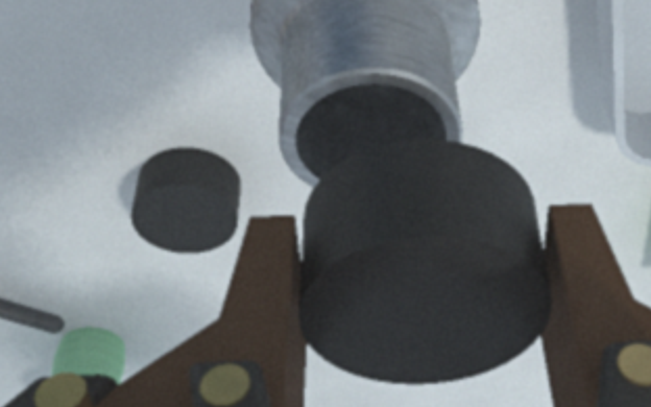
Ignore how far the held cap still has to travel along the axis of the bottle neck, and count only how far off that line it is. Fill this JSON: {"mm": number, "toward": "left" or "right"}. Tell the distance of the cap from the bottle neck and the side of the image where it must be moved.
{"mm": 5.8, "toward": "left"}
